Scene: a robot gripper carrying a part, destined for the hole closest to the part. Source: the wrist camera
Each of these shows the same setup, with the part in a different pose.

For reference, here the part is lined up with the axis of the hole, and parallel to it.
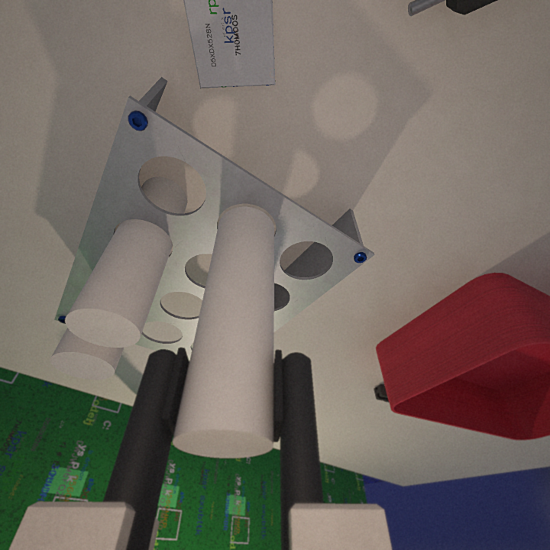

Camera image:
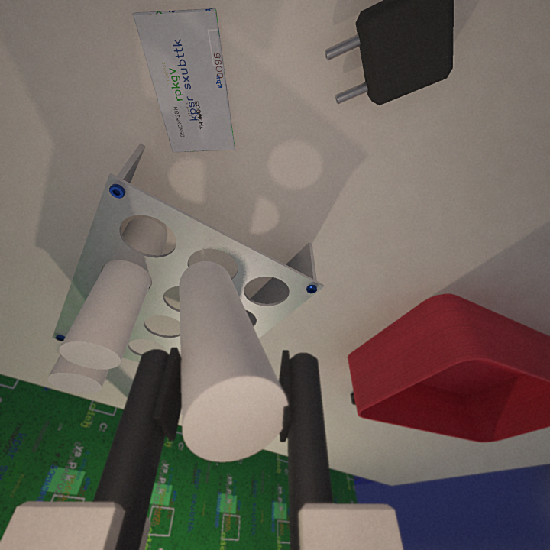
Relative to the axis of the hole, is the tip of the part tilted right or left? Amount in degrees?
Left, 9°
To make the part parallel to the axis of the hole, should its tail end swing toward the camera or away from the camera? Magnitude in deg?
Away, 29°
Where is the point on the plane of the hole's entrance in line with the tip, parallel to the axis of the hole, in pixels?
[210, 263]
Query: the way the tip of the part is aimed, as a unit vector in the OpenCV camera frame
[-0.29, -0.34, 0.90]
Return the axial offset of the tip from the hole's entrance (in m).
0.0170 m
